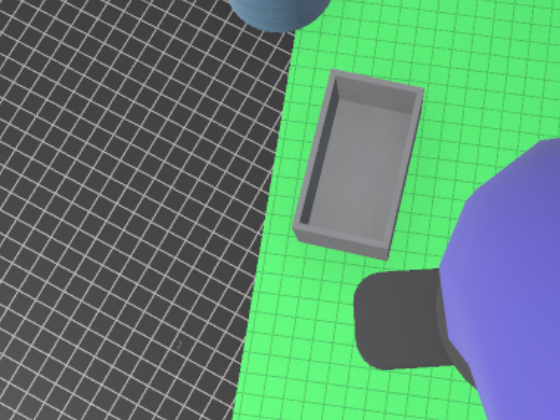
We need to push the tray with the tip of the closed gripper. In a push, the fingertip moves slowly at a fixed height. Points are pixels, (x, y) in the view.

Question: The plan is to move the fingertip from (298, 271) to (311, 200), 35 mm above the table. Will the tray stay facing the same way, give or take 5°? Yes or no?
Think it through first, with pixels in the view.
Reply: In the view, it goes mostly up.
The center of mass is at (360, 168). Projected to the push's height, it's at (359, 162).
The push's line passes left of the center of mass.
Pushing up, left of the center of mass, turns it clockwise.
Answer: No
